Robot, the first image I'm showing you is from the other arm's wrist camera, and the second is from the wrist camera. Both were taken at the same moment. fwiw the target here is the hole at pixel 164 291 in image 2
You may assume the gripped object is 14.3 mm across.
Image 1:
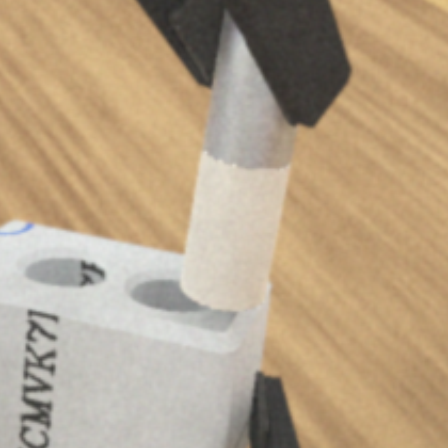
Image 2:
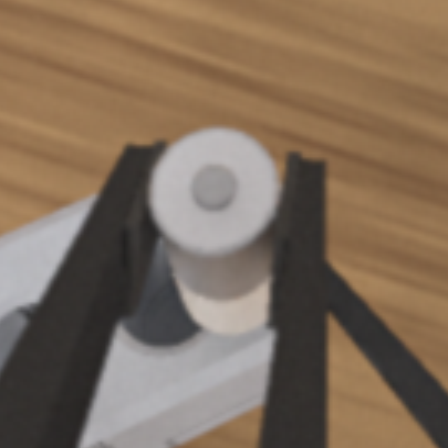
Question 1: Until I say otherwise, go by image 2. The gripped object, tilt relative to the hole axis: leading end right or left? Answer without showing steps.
left

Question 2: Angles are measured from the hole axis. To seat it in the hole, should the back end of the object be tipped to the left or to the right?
left

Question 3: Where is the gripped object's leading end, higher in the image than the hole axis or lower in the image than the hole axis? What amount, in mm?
0.7 mm higher

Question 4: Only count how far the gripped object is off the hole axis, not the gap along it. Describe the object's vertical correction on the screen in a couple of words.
Move it down

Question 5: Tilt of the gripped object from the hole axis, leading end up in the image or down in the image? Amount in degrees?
0.4° up

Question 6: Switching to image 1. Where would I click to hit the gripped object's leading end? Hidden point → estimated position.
(222, 291)

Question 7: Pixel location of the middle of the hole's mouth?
(173, 289)

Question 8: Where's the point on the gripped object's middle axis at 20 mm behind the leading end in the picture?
(242, 179)

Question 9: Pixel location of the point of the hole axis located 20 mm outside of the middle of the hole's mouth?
(185, 179)

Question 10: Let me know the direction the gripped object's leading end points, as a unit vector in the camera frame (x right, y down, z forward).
[-0.16, 0.95, 0.27]

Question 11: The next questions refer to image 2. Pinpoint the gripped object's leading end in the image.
(232, 282)

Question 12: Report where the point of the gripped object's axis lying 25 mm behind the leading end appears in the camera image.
(224, 241)

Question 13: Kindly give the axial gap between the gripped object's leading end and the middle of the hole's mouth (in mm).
3.2

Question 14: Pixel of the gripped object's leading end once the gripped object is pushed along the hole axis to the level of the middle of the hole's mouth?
(235, 286)

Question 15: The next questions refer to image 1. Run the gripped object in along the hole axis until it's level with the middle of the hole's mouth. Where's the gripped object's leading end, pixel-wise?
(220, 309)

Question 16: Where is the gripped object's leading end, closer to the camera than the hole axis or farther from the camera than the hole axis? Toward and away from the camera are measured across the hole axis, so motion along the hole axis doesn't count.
closer

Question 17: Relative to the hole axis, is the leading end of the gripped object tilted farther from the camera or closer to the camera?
farther
